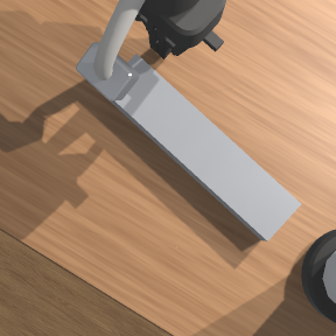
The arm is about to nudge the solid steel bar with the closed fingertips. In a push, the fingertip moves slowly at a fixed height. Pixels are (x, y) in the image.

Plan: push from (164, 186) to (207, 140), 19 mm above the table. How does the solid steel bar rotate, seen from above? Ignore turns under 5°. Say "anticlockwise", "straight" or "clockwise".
straight
